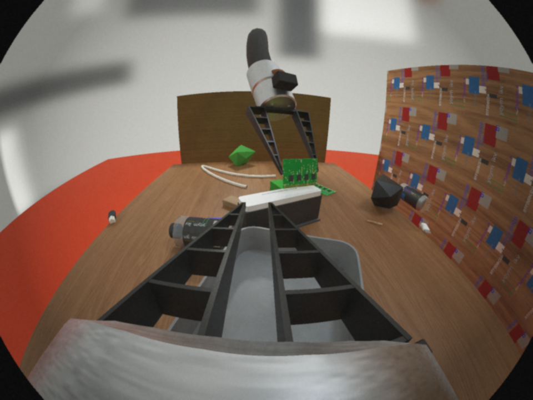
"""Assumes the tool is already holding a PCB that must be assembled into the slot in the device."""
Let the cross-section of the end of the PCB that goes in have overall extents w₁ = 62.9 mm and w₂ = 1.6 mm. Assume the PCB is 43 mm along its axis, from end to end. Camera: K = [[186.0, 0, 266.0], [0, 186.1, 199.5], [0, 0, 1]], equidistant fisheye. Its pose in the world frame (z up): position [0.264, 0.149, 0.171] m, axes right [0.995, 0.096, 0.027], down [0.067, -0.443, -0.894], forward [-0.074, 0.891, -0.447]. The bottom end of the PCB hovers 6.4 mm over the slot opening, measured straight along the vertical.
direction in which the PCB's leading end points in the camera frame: [0.02, 0.96, 0.27]
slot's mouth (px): (280, 191)
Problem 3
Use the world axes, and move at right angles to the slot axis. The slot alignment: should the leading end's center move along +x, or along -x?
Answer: -x
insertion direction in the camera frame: [-0.03, 0.89, 0.45]
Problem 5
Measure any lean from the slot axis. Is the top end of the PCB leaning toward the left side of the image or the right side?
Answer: Left side
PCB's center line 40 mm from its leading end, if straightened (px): (303, 161)
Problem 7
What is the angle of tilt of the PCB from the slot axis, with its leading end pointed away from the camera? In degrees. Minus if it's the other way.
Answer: -10.2
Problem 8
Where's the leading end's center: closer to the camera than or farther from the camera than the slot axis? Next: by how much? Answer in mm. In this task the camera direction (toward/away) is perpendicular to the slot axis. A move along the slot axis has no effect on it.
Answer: Can't tell exactly from this view: somewhere between 6.0 mm farther and 23.0 mm farther. I'd look again from closer, or from another side.
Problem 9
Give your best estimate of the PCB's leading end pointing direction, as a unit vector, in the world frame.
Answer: [0.06, -0.18, -0.98]
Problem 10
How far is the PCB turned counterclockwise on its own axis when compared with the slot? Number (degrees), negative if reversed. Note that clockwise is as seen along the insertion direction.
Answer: -2.7
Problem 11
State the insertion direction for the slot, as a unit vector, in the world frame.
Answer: [0.00, 0.00, -1.00]
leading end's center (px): (300, 186)
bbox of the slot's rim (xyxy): [261, 187, 297, 194]
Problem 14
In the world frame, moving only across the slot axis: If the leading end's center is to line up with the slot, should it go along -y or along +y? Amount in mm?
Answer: Unclear from this view: somewhere between 15.0 mm -y and 2.0 mm +y. A closer look or another angle would help.
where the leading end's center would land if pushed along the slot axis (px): (300, 190)
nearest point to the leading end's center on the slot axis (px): (280, 187)
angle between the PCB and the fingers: 32.6°
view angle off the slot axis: 66.4°
